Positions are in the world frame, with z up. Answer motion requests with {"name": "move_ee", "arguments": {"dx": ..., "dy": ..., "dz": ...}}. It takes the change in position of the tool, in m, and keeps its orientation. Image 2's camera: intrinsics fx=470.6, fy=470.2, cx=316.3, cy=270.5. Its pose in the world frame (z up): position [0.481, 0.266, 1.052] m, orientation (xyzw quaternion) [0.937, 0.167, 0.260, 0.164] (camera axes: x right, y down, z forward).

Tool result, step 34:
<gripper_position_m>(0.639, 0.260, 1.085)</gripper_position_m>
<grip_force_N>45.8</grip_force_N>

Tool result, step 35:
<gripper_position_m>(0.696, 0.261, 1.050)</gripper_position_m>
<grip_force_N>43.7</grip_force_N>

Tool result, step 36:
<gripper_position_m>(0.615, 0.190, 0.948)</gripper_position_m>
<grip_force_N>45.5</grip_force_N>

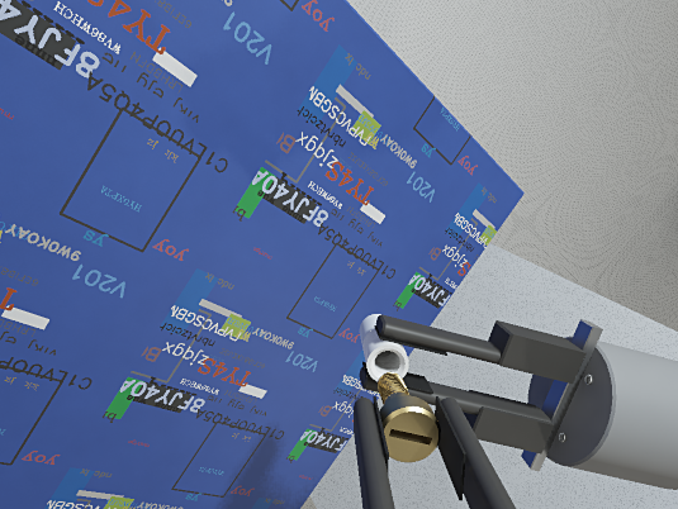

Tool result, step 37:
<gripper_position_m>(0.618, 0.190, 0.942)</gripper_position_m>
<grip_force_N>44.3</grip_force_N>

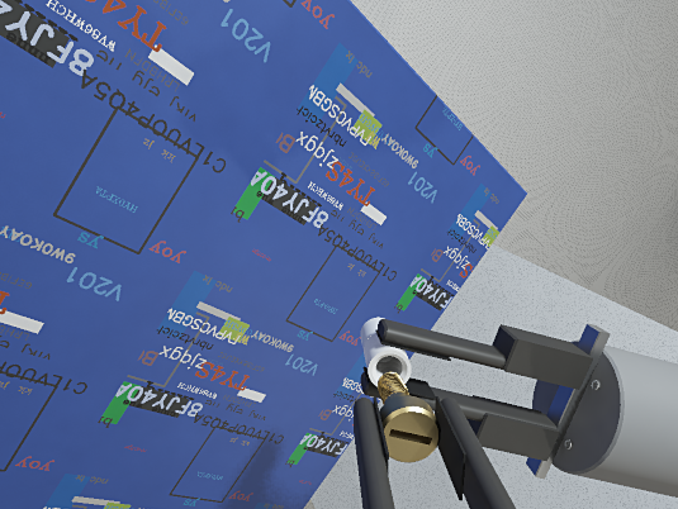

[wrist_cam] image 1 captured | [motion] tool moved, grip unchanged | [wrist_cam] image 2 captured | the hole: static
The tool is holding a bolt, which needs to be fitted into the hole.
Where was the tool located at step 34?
(0.639, 0.260, 1.085)

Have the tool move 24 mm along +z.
{"name": "move_ee", "arguments": {"dx": 0.000, "dy": 0.000, "dz": 0.024}}
